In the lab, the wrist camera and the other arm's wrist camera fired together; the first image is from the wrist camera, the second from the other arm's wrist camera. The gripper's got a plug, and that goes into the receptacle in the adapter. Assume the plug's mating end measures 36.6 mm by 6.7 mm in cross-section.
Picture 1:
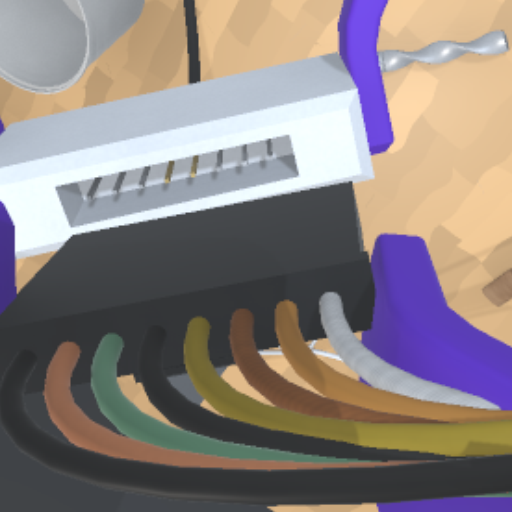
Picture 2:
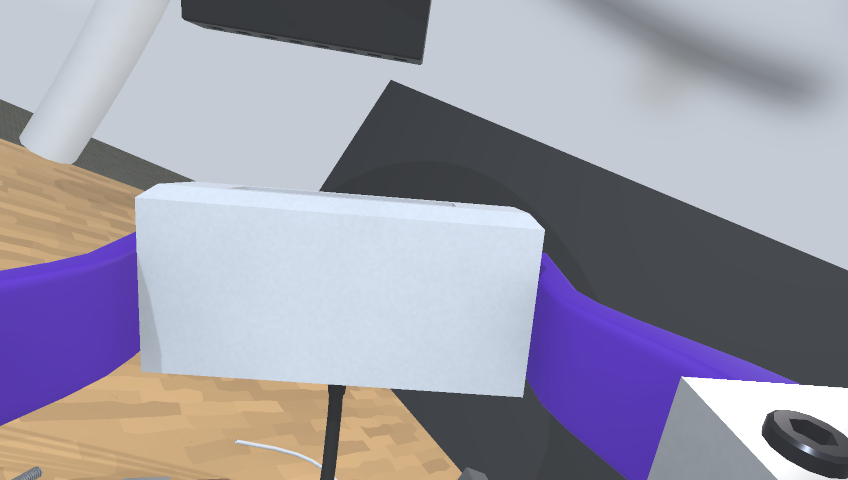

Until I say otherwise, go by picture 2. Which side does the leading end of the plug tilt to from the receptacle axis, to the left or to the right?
left
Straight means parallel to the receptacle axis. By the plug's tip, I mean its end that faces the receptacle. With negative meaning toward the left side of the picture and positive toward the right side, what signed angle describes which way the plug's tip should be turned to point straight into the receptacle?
+3°
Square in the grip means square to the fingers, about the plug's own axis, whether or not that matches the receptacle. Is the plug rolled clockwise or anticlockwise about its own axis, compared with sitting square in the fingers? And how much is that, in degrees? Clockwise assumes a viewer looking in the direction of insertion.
anticlockwise, 17°
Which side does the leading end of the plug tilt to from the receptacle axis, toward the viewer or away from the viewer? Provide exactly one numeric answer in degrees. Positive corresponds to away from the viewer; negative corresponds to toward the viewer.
+7
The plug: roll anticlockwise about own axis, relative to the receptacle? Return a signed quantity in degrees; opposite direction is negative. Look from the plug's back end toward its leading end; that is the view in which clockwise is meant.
0
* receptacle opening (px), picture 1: [179, 181]
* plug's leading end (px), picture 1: [218, 231]
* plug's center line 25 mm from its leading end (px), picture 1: [184, 314]
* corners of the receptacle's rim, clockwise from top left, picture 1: [54, 186], [289, 134], [299, 176], [70, 227]
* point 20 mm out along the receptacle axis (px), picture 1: [167, 234]
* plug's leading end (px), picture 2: [308, 43]
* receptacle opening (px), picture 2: [346, 196]
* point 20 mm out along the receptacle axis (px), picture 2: [352, 73]
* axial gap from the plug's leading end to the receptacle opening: 24 mm
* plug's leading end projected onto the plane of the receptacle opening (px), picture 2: [304, 192]
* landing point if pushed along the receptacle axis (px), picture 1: [222, 168]
